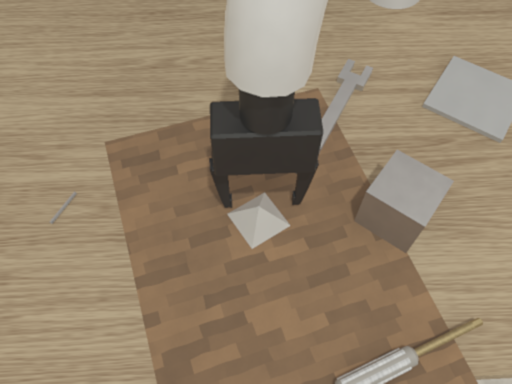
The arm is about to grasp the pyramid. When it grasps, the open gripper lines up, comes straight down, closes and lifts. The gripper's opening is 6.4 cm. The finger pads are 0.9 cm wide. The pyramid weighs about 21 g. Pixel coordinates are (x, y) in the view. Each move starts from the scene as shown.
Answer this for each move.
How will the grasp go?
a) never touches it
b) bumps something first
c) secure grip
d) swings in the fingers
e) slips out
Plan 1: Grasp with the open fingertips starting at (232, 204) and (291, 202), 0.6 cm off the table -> e
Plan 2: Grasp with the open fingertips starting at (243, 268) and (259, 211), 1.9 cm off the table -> b
